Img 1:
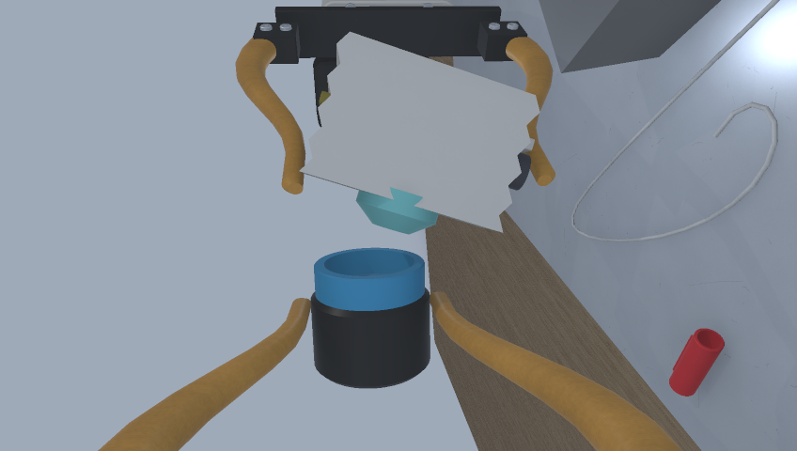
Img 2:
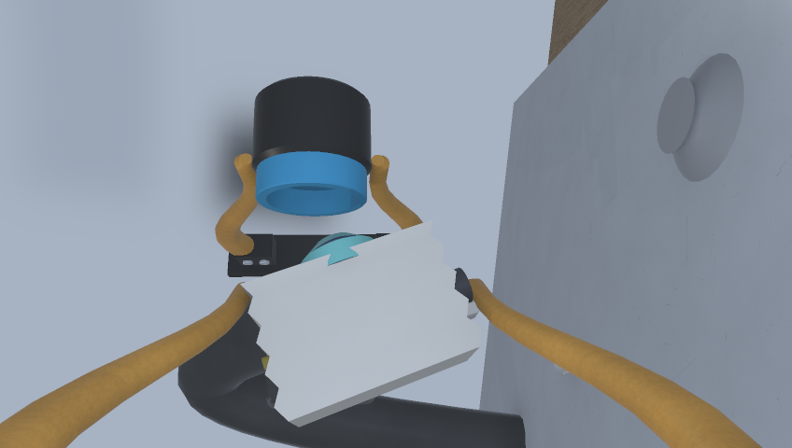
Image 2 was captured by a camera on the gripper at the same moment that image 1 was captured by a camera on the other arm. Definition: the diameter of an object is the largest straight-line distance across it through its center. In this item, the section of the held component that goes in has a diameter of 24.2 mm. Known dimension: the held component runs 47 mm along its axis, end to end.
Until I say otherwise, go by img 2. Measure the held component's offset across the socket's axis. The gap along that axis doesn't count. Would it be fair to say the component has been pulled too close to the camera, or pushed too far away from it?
pushed
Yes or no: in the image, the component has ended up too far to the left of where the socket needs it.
No
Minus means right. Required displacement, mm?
7 mm
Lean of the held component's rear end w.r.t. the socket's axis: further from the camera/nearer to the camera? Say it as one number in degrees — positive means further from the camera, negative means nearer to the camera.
-11
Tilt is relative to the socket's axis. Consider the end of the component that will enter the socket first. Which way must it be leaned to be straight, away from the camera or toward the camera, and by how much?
Toward the camera, 11°
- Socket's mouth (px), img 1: (369, 261)
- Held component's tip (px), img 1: (390, 228)
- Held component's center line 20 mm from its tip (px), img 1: (410, 163)
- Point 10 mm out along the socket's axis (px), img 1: (368, 230)
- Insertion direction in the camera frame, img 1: [0.02, 0.98, 0.22]
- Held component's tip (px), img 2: (333, 241)
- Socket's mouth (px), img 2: (312, 201)
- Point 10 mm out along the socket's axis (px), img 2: (311, 232)
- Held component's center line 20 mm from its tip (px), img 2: (354, 299)
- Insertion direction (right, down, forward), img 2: [-0.03, -0.96, 0.27]
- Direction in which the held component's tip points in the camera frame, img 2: [-0.36, -0.86, 0.37]
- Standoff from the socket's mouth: 11 mm
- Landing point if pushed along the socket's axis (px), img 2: (333, 206)
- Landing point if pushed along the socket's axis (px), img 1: (391, 266)
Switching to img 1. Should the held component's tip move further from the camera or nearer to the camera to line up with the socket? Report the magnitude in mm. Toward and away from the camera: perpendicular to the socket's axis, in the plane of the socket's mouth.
5 mm further
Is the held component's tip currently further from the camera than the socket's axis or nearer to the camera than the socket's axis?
Nearer
